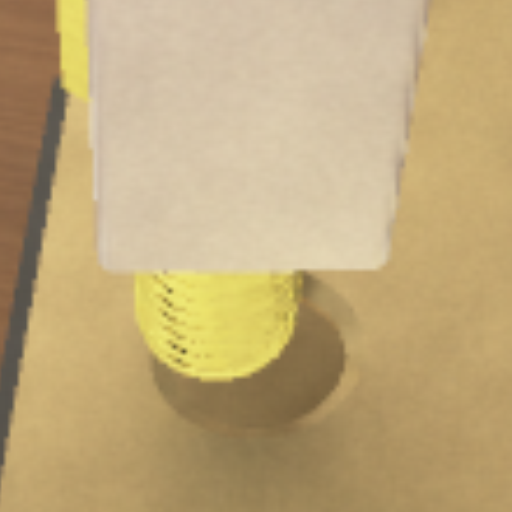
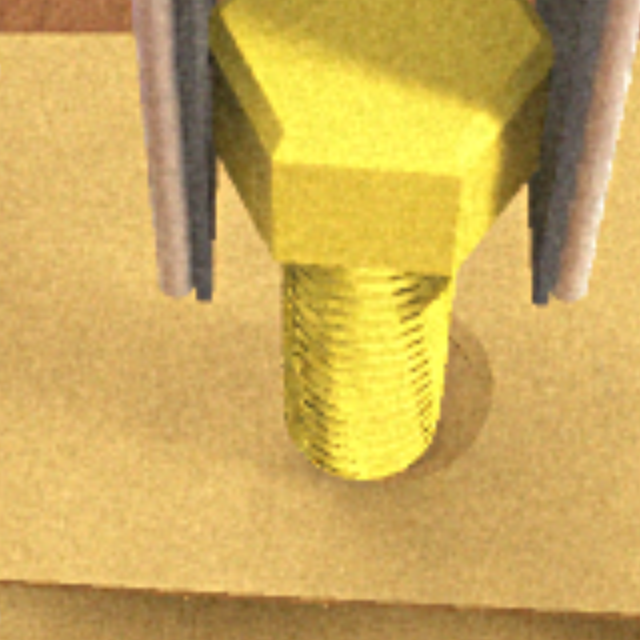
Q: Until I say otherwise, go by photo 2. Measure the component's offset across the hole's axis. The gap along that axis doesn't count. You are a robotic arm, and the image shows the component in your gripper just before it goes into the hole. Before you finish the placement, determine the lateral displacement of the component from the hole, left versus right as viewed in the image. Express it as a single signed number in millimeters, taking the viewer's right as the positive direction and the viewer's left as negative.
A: -4 mm
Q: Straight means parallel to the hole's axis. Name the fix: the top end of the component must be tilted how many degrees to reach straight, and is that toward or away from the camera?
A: 3 degrees toward the camera
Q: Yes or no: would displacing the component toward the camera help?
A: No
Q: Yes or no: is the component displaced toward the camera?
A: Yes
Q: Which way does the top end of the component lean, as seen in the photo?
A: Right
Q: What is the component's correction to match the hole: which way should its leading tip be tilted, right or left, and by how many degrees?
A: Right, 11 degrees
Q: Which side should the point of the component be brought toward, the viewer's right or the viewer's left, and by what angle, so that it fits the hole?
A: The viewer's right, 11°
